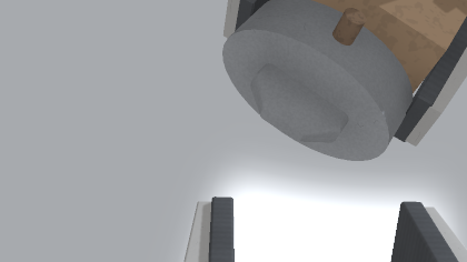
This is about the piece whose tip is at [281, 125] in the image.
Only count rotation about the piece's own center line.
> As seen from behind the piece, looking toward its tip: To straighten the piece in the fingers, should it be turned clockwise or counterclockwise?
clockwise
